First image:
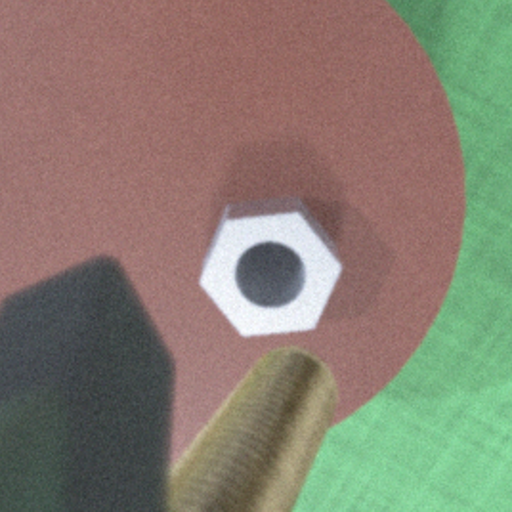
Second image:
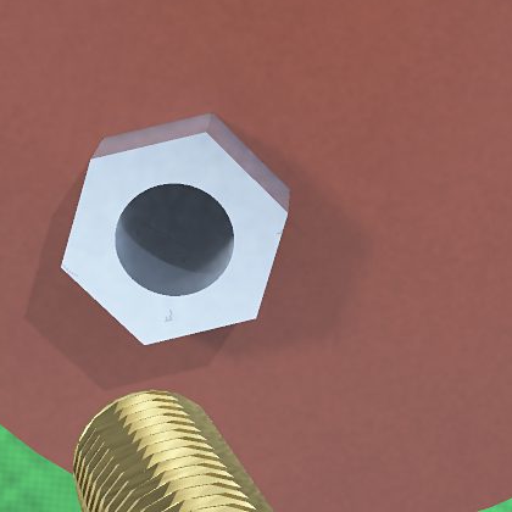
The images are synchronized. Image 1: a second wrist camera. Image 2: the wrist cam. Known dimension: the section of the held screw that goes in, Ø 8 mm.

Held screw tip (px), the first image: (293, 390)
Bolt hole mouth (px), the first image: (270, 275)
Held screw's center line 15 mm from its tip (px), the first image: (251, 460)
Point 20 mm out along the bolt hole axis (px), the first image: (270, 362)
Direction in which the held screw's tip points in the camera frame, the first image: [0.29, 0.03, 0.96]
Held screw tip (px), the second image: (145, 458)
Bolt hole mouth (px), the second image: (174, 240)
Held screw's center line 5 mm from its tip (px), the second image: (161, 491)
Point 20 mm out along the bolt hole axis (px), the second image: (139, 348)
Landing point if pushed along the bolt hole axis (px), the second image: (193, 275)
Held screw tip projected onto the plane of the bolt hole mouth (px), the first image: (286, 257)

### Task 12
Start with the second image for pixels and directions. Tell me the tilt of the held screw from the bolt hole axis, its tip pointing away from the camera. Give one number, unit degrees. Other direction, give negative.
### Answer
+12

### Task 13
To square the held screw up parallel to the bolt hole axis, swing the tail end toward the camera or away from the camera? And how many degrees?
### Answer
Away, 12°

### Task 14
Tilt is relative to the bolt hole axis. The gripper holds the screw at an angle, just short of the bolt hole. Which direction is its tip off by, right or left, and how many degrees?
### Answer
Left, 13 degrees

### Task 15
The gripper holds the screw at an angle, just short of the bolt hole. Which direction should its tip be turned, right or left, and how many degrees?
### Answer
Right, 13 degrees

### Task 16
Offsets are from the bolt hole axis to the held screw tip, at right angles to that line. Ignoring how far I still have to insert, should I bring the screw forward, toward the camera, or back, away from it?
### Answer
I should bring it forward.
